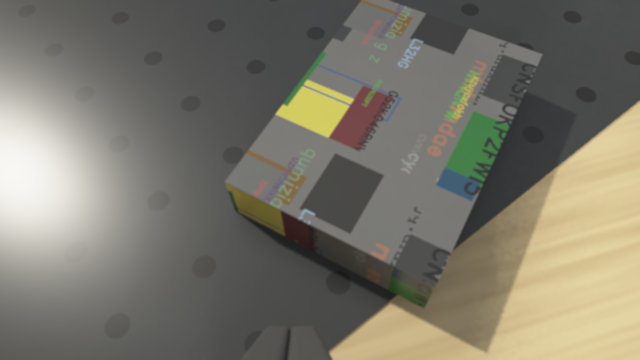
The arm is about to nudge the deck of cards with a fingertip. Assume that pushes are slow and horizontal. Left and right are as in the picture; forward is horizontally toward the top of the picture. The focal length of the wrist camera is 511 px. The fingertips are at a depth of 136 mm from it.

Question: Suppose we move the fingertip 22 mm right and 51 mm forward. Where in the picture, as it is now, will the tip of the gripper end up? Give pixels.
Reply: (364, 177)

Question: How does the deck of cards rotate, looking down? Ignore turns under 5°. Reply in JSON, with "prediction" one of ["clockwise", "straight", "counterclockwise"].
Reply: {"prediction": "straight"}

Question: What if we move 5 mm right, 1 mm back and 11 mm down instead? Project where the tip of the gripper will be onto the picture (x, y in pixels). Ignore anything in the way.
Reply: (310, 356)

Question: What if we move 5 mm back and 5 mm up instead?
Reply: (289, 357)
